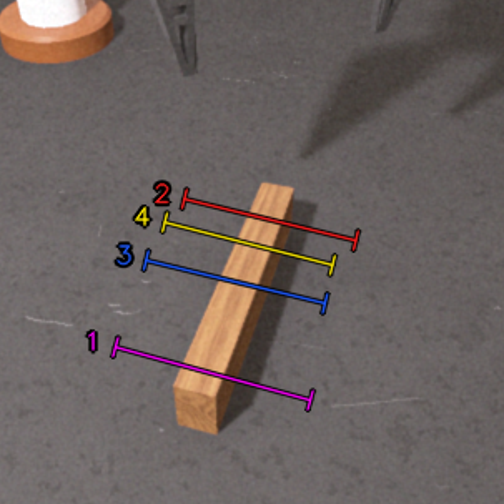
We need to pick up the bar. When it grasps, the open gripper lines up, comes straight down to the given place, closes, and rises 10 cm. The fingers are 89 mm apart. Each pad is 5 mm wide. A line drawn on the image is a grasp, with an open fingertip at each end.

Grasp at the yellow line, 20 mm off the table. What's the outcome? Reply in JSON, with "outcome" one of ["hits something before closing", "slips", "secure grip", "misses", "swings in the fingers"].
{"outcome": "secure grip"}
